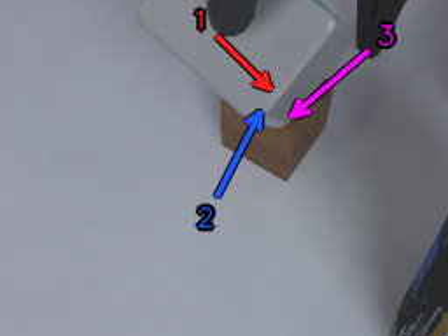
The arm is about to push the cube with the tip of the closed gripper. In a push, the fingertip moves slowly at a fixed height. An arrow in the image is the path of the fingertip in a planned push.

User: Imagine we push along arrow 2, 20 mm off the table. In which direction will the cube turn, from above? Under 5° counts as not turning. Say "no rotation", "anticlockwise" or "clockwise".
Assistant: clockwise
